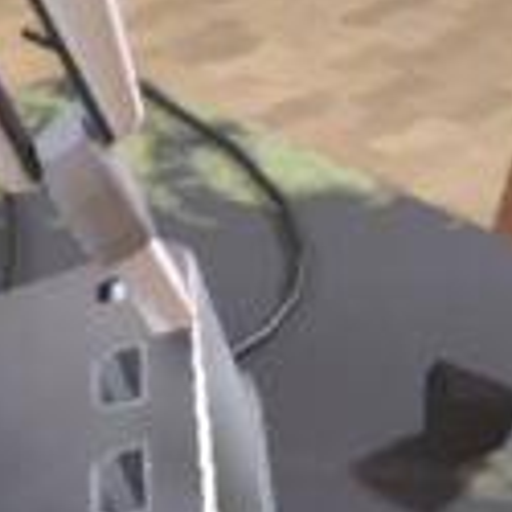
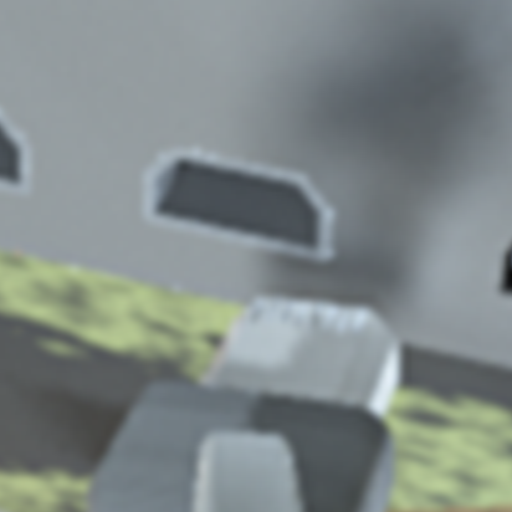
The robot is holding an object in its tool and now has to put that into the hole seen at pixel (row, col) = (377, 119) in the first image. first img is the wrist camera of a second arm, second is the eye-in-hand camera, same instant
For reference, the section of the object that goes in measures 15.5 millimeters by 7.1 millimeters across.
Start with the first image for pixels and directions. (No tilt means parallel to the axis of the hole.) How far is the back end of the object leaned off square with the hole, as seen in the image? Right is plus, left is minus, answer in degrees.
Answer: -9°
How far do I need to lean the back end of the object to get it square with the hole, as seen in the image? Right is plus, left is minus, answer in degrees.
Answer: 9°
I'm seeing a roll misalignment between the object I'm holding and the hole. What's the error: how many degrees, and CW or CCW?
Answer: 8° CCW
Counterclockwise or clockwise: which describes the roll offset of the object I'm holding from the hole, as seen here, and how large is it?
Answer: Counterclockwise, 8°.
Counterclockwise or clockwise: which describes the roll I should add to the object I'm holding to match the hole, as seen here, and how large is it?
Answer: Clockwise, 8°.
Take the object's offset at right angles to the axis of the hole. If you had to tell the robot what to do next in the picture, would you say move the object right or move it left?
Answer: I'd say move it left.
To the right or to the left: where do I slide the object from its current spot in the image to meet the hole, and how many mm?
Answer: To the left, 11.7 mm
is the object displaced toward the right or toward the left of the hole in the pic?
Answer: toward the right
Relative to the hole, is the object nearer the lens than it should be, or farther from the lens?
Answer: Farther
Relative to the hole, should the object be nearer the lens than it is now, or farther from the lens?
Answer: Nearer
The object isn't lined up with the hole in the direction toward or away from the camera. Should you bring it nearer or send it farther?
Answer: Nearer
